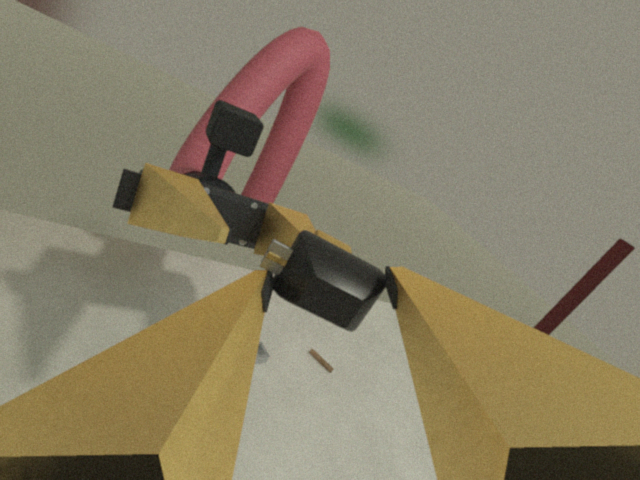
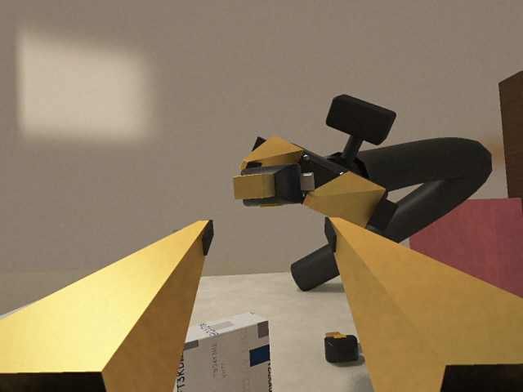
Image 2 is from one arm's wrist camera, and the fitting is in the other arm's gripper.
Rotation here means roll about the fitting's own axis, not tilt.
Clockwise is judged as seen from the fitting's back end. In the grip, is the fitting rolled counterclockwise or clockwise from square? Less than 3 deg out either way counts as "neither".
clockwise
